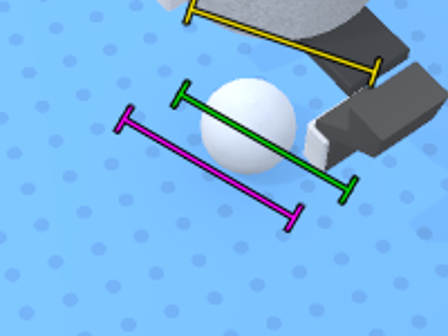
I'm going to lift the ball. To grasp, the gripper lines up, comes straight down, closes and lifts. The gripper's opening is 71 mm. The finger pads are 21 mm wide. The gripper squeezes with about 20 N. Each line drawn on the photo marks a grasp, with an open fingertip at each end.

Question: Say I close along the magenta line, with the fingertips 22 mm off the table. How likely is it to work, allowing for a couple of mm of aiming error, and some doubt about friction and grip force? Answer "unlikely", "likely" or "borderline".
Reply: unlikely
